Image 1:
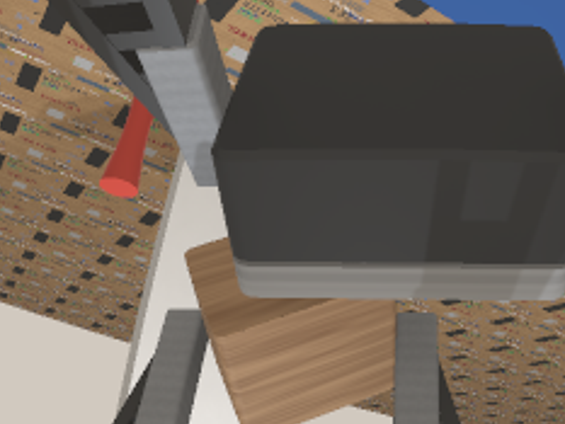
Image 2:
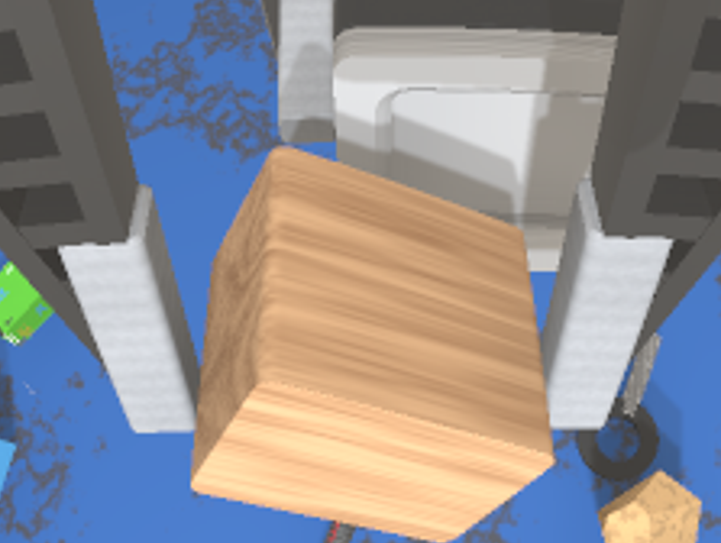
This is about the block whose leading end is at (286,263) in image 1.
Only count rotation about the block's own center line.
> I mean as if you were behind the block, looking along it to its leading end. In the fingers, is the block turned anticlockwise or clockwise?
Clockwise
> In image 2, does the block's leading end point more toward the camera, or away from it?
Away
